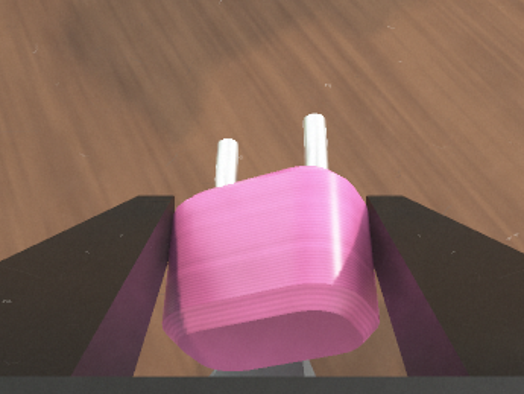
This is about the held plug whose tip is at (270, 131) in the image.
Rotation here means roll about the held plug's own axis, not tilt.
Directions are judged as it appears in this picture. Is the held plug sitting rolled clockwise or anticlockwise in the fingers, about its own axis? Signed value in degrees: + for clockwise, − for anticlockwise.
-25
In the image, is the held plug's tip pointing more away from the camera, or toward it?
Away
